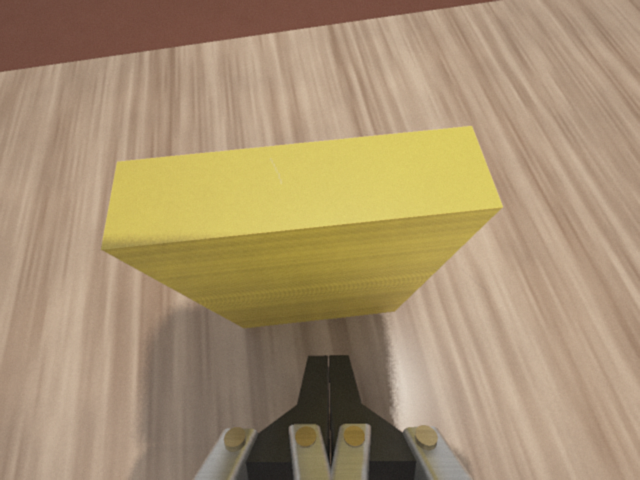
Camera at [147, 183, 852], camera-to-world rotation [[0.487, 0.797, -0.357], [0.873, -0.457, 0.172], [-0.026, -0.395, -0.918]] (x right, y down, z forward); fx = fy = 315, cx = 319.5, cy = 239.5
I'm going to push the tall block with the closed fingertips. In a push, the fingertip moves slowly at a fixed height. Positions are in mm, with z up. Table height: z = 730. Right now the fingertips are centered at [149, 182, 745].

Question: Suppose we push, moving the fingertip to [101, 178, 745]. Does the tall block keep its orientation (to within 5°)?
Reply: No

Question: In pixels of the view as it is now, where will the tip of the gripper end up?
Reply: [253, 264]

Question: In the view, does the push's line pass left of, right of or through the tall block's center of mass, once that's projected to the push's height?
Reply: Left of it
